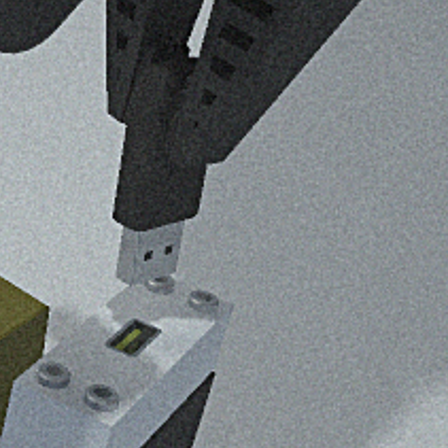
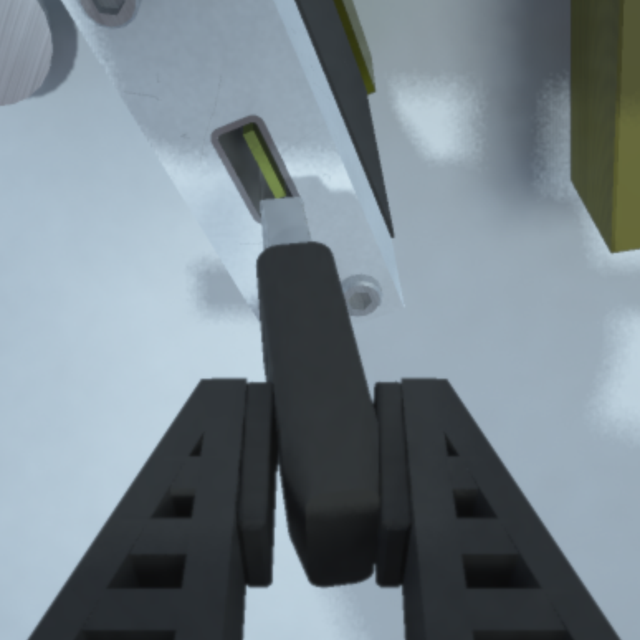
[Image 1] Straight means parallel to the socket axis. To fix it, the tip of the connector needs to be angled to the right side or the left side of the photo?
It needs to be angled to the left side.
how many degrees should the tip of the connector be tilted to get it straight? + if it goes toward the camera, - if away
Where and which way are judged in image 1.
-2°
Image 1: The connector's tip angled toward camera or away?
toward
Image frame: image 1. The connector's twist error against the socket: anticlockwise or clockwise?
The twist error is clockwise.
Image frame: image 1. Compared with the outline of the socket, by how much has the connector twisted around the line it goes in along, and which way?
Clockwise, 21°.
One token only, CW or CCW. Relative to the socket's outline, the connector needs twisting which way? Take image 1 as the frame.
CCW
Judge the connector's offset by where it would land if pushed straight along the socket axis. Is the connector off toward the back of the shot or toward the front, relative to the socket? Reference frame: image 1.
Toward the back
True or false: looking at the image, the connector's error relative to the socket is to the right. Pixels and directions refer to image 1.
False
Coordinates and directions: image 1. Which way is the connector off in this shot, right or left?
It's off to the left.
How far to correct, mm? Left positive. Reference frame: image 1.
-1.0 mm
